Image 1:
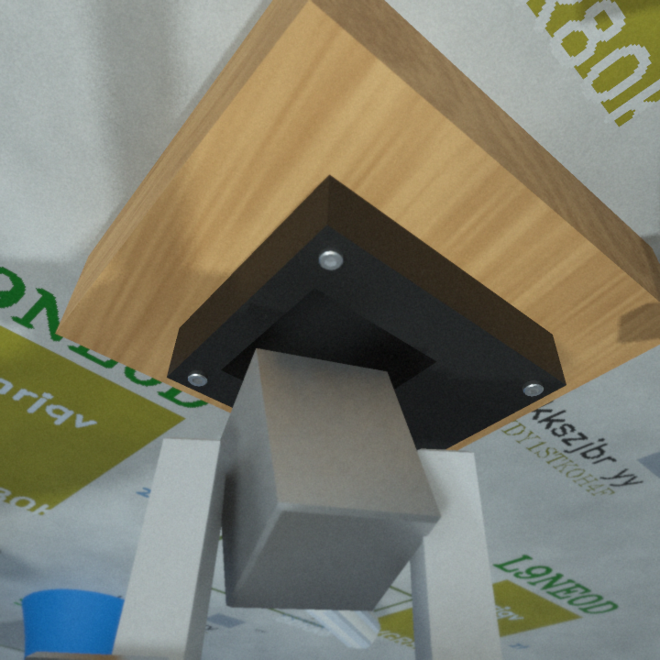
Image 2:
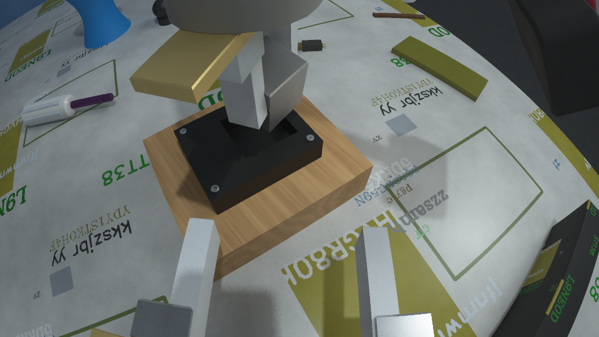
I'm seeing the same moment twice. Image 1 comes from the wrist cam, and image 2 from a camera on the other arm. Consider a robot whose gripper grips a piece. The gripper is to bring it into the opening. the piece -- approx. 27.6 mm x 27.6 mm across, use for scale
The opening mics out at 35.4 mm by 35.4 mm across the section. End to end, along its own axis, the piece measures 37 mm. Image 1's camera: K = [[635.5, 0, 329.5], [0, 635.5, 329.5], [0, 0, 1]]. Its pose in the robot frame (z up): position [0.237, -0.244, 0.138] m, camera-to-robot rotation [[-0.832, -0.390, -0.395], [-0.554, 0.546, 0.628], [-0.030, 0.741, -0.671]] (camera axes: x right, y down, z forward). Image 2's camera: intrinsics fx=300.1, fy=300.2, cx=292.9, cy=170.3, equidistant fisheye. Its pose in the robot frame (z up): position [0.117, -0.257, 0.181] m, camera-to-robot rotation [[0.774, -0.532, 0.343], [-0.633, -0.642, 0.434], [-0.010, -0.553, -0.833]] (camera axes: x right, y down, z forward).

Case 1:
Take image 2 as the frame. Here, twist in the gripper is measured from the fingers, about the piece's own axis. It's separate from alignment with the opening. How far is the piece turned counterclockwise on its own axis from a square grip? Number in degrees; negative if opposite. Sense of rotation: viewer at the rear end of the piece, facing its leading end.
-19
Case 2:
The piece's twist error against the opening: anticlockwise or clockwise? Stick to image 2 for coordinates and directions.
The twist error is anticlockwise.
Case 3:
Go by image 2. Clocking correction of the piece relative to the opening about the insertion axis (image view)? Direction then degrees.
CW 17 deg
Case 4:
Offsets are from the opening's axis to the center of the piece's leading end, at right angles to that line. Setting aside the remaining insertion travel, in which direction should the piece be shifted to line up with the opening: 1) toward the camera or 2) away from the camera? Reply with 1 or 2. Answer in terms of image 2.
1
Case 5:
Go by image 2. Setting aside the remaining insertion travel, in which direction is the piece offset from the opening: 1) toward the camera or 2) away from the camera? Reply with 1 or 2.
2
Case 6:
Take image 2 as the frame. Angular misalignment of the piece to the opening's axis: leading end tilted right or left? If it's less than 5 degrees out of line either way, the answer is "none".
none
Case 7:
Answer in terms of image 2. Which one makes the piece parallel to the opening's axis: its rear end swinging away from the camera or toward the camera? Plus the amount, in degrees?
Away, 15 degrees
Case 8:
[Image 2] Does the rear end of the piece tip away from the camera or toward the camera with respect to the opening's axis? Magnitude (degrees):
Toward, 15 degrees
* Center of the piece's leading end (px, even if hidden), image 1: [299, 407]
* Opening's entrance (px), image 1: [327, 365]
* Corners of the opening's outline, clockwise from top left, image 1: [220, 370], [314, 287], [437, 361], [336, 426]
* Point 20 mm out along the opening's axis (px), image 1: [324, 440]
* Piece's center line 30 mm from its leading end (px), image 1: [325, 532]
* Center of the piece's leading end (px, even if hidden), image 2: [267, 103]
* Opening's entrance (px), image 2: [257, 125]
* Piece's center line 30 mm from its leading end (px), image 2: [267, 71]
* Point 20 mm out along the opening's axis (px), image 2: [254, 102]
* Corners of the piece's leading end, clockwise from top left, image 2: [235, 105], [265, 77], [299, 102], [269, 131]
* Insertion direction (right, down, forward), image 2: [0.01, 0.55, 0.83]
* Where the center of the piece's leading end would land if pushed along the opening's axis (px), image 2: [269, 121]
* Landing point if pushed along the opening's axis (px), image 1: [304, 349]
